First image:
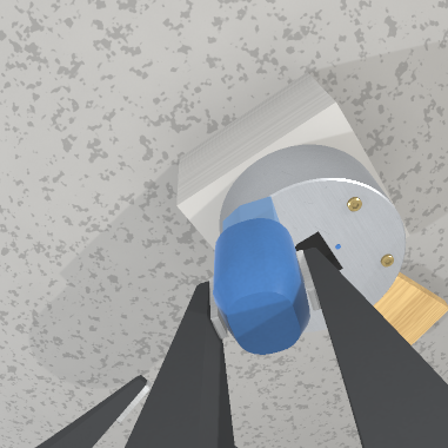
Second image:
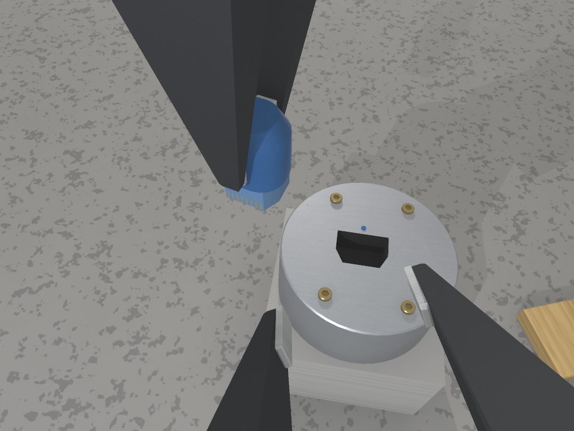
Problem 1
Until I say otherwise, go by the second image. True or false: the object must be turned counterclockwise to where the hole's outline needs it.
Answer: True

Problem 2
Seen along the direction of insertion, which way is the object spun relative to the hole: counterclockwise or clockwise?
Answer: It's spun clockwise.

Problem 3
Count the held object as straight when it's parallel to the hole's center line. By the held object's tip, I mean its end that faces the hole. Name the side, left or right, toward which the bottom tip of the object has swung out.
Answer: right

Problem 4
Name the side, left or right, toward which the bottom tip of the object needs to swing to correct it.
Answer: left

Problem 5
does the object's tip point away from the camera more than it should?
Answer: yes

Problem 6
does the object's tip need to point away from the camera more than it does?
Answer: no

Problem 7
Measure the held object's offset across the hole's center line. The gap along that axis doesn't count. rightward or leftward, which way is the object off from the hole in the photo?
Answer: leftward

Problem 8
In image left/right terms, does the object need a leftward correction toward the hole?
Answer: No

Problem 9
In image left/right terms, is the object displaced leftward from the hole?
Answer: Yes
